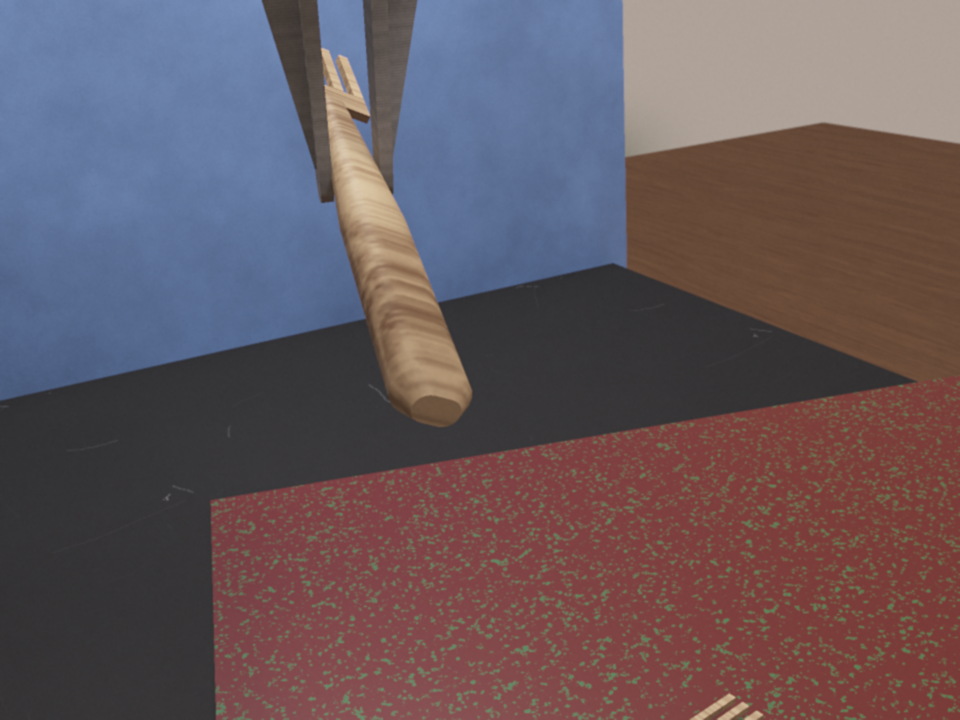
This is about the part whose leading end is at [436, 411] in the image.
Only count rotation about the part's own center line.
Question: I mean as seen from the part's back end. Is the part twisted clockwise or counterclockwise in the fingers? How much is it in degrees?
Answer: Counterclockwise, 28°

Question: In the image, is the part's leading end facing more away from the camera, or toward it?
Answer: Toward

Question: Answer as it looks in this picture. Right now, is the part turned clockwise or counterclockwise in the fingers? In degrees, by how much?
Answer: Clockwise, 28°

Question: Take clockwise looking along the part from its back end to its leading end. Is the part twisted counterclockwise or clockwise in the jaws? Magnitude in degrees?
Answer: Counterclockwise, 28°

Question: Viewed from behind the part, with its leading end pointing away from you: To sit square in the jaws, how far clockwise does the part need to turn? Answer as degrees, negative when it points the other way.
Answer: 28
